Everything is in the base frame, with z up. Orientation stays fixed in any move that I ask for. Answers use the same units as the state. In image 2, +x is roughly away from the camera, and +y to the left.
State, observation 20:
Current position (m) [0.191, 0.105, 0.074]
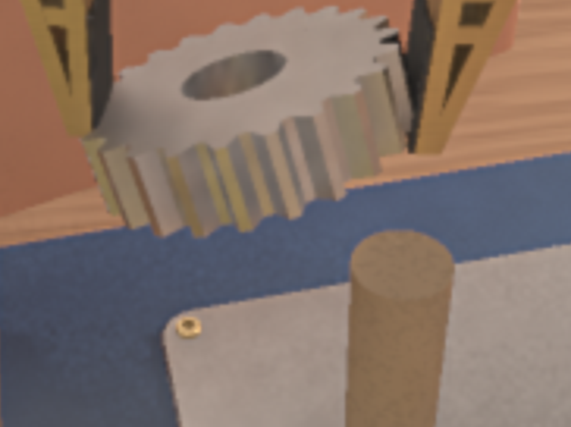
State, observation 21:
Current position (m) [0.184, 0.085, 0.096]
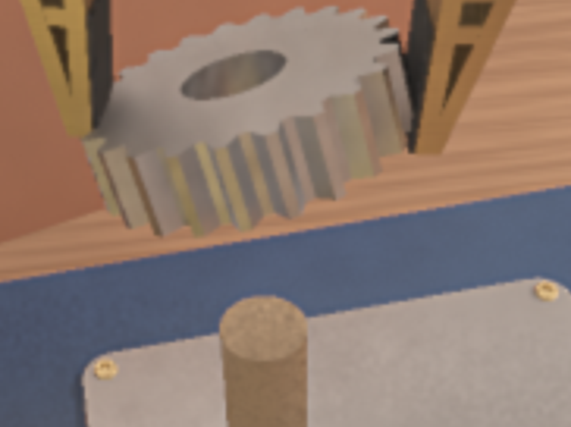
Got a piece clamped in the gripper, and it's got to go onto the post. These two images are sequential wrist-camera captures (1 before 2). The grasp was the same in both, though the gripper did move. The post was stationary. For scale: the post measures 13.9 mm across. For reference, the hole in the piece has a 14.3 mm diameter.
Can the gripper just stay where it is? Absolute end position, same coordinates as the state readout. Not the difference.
[0.184, 0.085, 0.096]
